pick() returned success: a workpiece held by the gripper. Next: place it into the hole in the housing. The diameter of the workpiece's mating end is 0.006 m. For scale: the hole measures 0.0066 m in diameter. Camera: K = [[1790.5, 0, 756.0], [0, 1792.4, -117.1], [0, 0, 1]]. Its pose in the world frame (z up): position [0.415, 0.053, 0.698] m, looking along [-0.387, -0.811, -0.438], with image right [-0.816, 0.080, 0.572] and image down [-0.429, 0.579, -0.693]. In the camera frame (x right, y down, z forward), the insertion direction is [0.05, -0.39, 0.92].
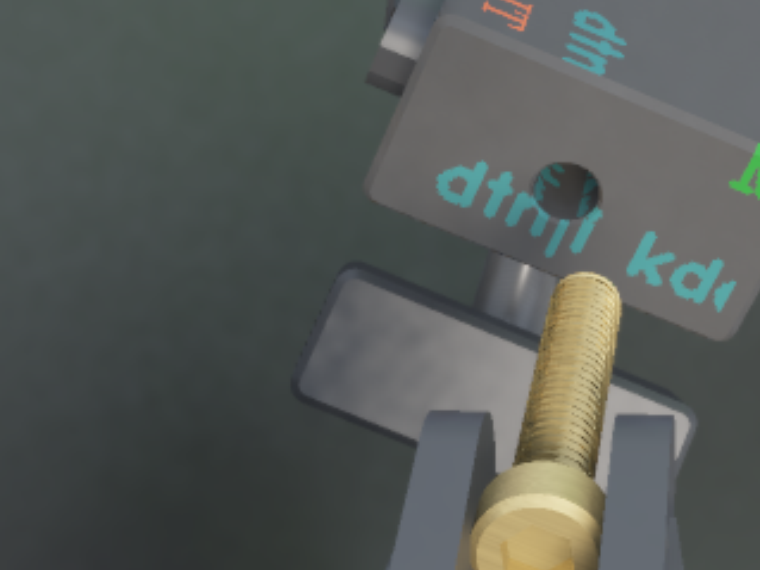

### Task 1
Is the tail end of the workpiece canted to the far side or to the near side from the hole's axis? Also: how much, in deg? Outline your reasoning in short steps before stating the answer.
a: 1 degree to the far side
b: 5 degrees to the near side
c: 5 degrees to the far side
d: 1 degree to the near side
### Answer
If it were straight, the workpiece would be seen about 37° from end-on
It's seen about 32° from end-on
Its tail end leans 37 - 32 = 5° to the near side, so its tip points to the far side
So: b

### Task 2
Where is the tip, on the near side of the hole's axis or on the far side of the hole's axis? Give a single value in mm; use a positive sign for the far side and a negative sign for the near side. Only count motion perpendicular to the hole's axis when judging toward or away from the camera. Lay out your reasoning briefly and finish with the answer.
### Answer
Tip at (586, 301), hole at (565, 193)
Gap along the axis ≈ 26.8 mm
Pushed straight in, it lands at (623, 132)
Its miss has a component of 72.9 px to the near side
Scale that way ≈ 8.74 px/mm
Offset = 72.9 / 8.74 = 8.3 mm
So: -8.3

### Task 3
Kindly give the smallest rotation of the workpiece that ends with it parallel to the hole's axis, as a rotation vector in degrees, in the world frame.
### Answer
[-5, 1, 1]

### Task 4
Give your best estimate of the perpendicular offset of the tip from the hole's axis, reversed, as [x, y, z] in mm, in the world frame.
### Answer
[0.9, 0.8, -9.2]

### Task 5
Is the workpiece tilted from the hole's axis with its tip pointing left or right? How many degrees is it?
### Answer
Left, 1 degree

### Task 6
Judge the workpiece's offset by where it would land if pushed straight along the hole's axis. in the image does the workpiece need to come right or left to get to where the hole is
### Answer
left

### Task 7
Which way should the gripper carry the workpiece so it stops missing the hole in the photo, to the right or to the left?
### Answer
It should carry it to the left.
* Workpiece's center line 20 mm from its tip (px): (557, 451)
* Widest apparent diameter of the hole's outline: 67 px
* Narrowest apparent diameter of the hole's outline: 56 px
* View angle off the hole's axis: 34 degrees
